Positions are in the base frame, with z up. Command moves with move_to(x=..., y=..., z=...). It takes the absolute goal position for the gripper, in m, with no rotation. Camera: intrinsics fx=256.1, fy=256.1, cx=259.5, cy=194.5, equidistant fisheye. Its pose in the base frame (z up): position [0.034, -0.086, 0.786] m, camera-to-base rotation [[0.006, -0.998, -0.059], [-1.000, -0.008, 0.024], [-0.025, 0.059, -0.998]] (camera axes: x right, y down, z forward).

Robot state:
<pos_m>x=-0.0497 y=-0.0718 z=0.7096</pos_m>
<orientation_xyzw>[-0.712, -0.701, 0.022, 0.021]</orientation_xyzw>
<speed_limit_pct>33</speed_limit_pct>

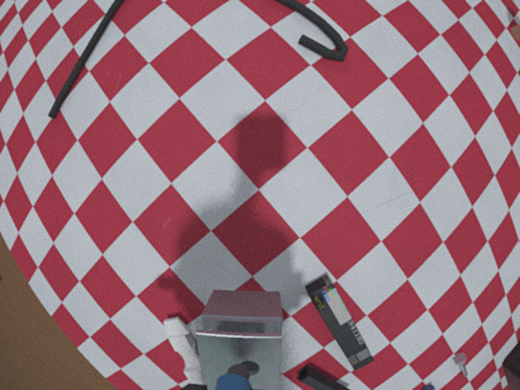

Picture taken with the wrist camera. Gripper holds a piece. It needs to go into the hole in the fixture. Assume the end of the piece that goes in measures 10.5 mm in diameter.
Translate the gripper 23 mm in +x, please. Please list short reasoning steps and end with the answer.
Now at x=-0.0497 y=-0.0718 z=0.7096
Move by x=0.0230 y=0.0000 z=0.0000
x: -0.0497 + 0.0230 = -0.0267
y: -0.0718 + 0.0000 = -0.0718
z: 0.7096 + 0.0000 = 0.7096
So: move_to(x=-0.0267, y=-0.0718, z=0.7096)
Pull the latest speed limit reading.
33%
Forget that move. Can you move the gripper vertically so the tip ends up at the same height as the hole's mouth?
move_to(x=-0.0497, y=-0.0718, z=0.7044)
